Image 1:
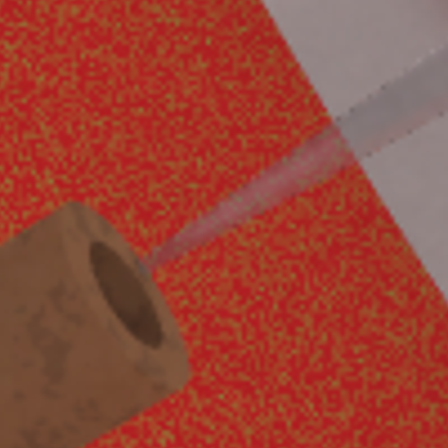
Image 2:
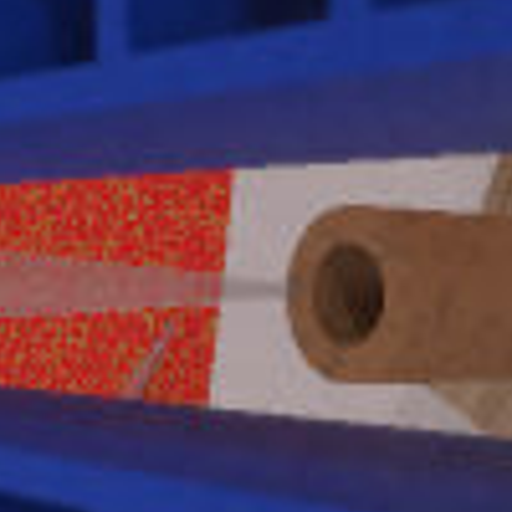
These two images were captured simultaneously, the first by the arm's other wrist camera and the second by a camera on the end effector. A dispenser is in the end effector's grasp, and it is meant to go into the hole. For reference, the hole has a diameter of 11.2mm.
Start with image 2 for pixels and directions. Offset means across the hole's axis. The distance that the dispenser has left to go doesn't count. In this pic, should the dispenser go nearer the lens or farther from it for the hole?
Nearer
